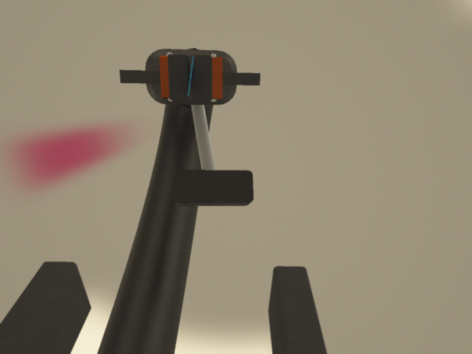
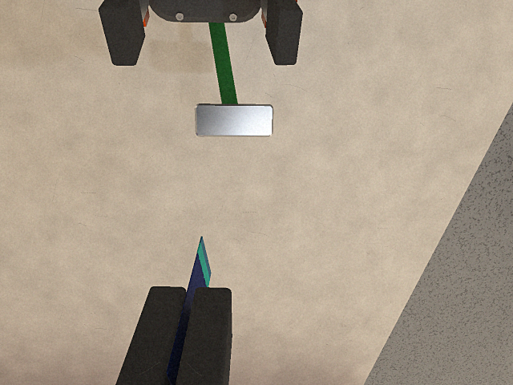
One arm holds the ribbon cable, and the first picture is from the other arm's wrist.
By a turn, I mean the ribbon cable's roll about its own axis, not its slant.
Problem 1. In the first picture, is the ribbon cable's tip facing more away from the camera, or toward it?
toward
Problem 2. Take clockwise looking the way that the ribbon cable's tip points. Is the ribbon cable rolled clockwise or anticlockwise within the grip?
anticlockwise
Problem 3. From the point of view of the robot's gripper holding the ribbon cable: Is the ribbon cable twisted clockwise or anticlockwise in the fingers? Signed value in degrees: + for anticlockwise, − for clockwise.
8
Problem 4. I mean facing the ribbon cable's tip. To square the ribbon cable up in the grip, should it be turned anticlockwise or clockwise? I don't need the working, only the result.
anticlockwise
